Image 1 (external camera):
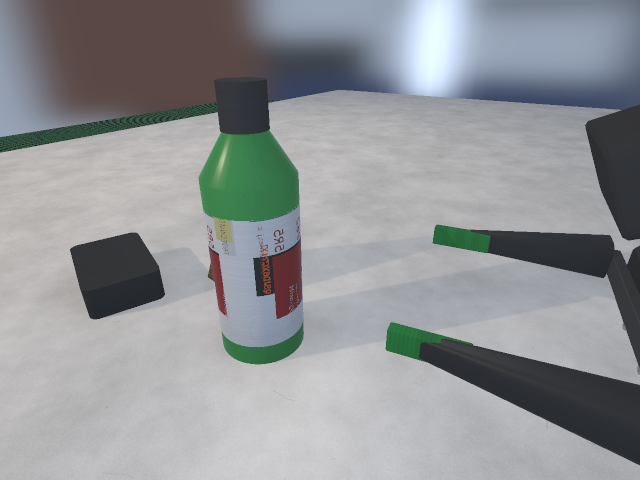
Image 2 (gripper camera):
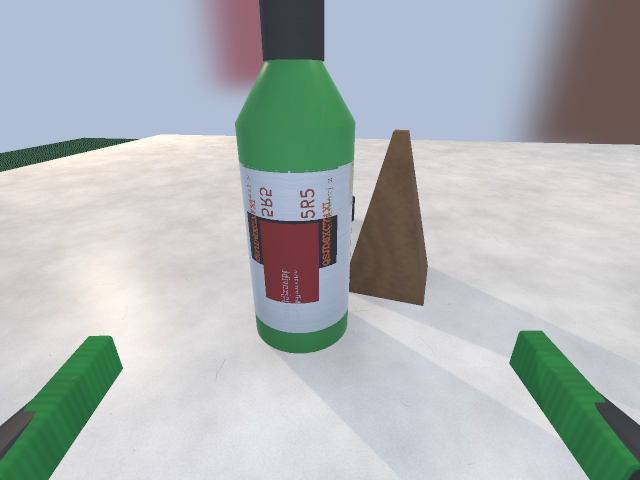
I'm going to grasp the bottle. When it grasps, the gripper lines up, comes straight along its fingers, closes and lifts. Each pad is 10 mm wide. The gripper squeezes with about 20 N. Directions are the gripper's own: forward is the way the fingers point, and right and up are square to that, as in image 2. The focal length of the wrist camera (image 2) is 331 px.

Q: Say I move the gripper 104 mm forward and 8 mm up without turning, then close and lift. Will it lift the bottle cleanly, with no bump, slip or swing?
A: Yes
